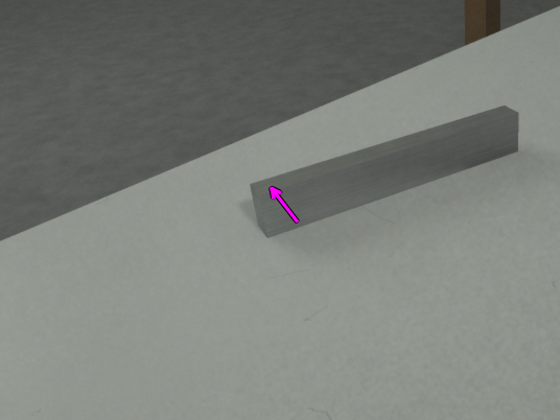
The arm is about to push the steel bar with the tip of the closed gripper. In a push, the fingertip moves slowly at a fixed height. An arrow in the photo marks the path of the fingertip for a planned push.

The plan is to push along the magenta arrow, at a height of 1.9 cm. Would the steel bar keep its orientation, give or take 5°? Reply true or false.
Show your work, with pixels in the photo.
The push goes from (296, 221) to (271, 188).
In the photo, it goes mostly up.
The center of mass is at (395, 166). Projected to the push's height, it's at (395, 161).
The push's line passes left of the center of mass.
Pushing up, left of the center of mass, turns it clockwise.
Answer: false
